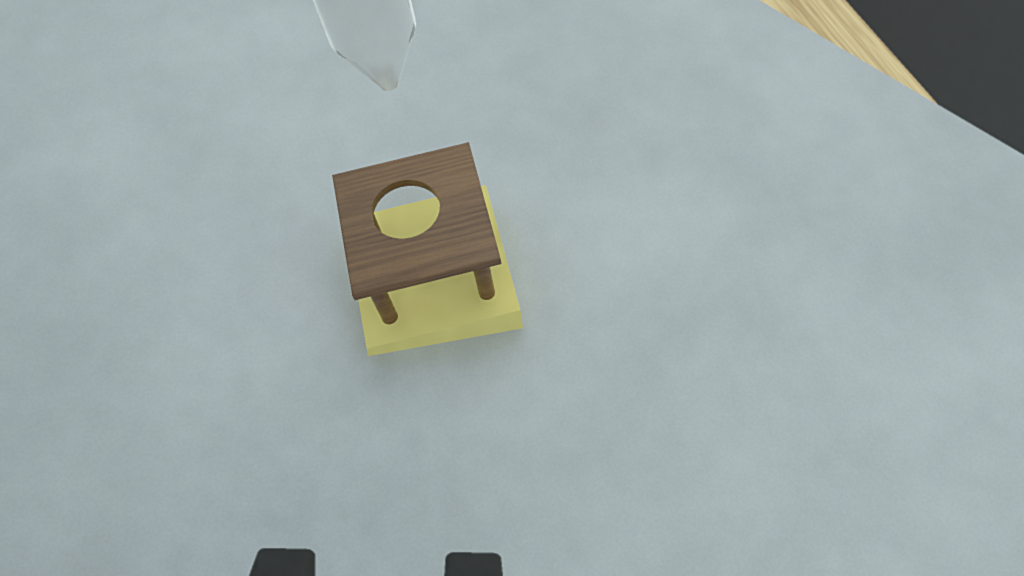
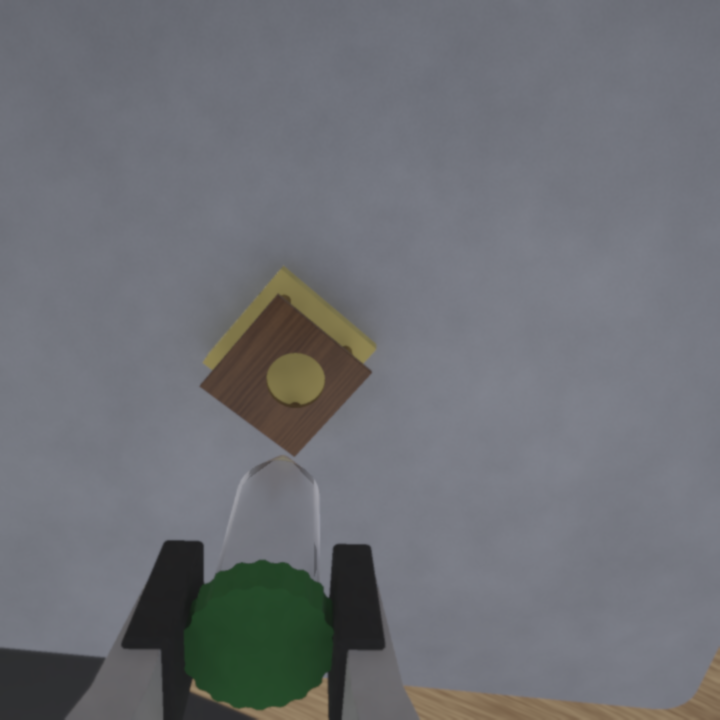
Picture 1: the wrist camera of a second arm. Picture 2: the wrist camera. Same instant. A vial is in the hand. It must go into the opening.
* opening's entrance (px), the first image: (405, 208)
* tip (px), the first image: (388, 82)
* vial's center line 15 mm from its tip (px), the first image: (374, 35)
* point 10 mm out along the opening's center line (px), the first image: (398, 188)
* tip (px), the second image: (282, 463)
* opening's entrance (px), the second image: (295, 381)
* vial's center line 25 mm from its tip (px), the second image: (275, 516)
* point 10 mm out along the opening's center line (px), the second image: (294, 391)
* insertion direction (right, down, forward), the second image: [-0.07, -0.30, 0.95]
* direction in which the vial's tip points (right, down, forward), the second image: [-0.07, -0.29, 0.95]
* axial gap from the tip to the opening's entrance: 47 mm
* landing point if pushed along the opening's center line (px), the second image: (290, 397)
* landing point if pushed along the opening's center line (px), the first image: (423, 196)
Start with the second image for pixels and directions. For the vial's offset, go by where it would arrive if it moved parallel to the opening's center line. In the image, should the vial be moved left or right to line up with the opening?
Right
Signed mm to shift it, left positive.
-1 mm
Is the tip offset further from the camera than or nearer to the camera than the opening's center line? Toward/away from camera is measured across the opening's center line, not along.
further
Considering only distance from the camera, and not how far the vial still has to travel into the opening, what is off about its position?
It is too far from the camera
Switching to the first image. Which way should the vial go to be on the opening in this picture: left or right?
left
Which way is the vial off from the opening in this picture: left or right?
right
